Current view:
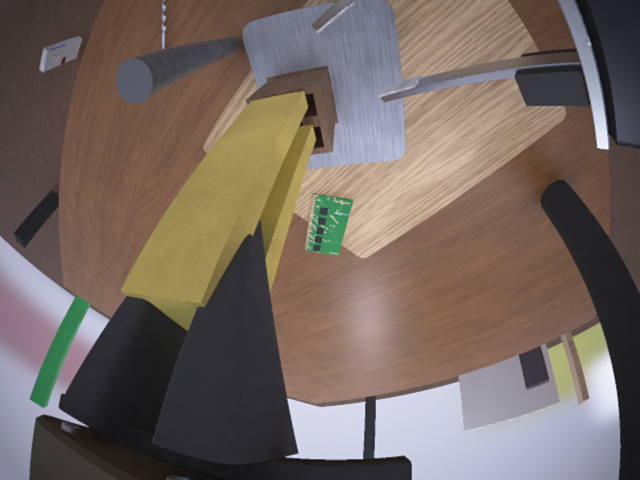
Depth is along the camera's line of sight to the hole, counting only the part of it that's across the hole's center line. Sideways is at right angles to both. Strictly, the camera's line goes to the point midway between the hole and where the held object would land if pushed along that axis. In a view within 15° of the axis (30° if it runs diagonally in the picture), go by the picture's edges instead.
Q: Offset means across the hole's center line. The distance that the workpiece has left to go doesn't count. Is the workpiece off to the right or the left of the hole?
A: It's off to the left.

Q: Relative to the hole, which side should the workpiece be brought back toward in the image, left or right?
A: Right

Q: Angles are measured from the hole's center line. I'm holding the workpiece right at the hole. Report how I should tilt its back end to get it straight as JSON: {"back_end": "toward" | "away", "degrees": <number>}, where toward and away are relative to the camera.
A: {"back_end": "toward", "degrees": 7}

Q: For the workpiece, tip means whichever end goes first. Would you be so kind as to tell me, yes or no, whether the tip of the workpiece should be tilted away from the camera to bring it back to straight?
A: Yes

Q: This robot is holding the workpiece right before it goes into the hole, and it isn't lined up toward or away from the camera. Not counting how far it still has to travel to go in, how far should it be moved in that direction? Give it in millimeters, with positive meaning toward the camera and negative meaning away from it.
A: -3.9 mm

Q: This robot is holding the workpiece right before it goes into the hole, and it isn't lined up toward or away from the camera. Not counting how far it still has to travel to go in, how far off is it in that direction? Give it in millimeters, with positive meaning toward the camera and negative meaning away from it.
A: +3.9 mm

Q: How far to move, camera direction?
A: 3.9 mm away from the camera.
